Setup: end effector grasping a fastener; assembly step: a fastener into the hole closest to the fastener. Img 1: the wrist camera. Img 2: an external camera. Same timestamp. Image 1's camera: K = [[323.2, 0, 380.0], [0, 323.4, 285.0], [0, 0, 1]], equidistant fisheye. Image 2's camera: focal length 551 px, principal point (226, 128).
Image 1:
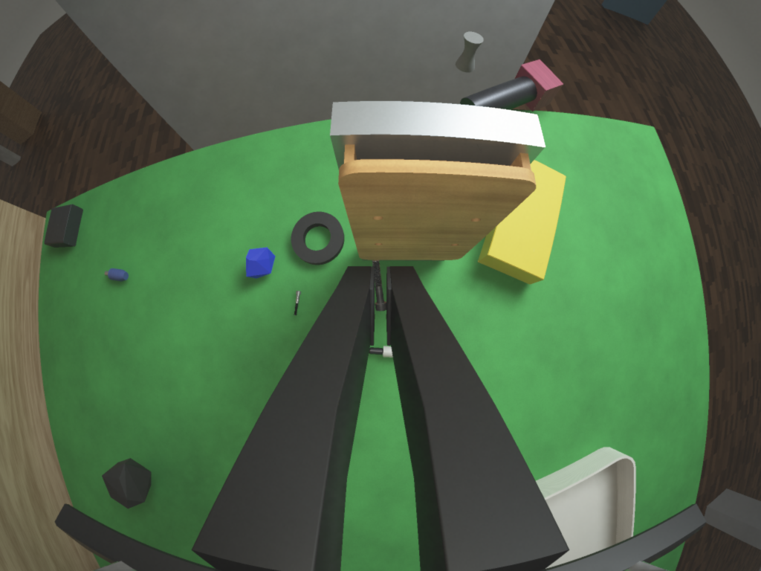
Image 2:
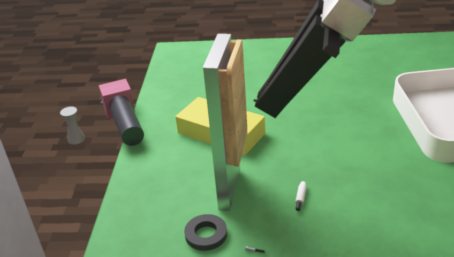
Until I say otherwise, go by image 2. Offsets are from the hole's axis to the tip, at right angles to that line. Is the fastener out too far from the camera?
No

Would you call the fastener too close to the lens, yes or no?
Yes

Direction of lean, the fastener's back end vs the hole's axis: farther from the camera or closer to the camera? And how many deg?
Hard to tell from this view: probably between 7.0 degrees farther and 41.0 degrees farther. I'd look again from closer, or from another side.

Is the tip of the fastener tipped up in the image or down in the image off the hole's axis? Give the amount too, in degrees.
Can't tell exactly from this view: somewhere between 30.0 degrees up and 4.0 degrees down. I'd look again from closer, or from another side.
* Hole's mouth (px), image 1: (377, 218)
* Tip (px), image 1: (375, 260)
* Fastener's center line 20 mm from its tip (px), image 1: (381, 309)
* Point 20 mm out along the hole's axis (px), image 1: (377, 267)
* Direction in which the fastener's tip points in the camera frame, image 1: [-0.12, -0.97, -0.22]
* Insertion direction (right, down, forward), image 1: [0.00, -0.99, 0.14]
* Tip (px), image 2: (253, 100)
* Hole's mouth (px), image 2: (235, 98)
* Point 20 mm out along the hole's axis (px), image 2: (256, 99)
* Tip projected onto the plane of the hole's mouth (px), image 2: (235, 99)
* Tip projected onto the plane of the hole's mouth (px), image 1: (375, 217)
